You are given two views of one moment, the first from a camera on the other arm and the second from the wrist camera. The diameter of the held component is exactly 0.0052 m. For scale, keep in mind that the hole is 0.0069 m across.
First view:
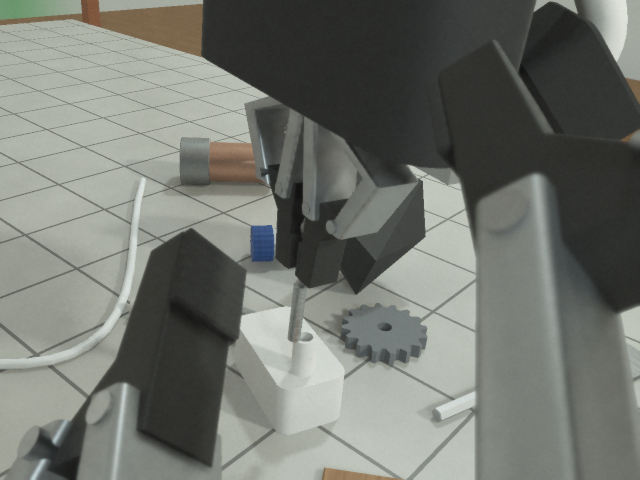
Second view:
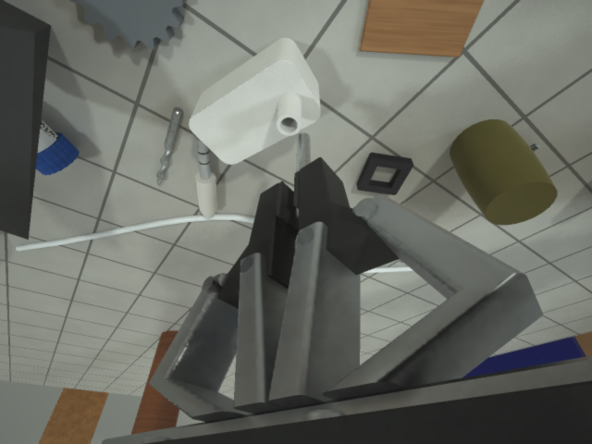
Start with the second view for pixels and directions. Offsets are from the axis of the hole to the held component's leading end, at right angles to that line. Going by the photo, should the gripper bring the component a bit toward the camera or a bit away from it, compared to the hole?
A bit toward the camera, 4.1 mm.

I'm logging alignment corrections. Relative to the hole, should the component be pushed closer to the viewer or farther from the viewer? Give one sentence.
It should be pushed closer to the viewer.

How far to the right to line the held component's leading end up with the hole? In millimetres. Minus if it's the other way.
-6.0

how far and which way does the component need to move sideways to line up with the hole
6.0 mm left

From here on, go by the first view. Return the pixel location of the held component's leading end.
(293, 339)

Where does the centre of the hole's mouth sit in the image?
(305, 336)

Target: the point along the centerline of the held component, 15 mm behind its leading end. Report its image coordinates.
(297, 308)

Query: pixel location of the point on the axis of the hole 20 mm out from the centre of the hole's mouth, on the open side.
(308, 295)

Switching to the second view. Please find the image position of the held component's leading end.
(303, 137)

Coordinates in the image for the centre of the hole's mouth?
(289, 125)

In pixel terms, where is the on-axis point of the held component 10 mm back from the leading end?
(303, 151)

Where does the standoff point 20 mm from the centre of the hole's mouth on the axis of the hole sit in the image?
(287, 156)

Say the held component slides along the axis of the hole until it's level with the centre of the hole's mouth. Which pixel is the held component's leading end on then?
(303, 134)

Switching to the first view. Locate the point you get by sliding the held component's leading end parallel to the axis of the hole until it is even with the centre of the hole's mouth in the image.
(293, 344)

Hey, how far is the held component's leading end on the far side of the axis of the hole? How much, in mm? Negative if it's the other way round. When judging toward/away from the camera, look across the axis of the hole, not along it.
-5.6

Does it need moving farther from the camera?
Yes.

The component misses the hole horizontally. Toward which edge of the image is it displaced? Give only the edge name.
left

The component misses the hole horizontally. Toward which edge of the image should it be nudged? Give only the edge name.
right
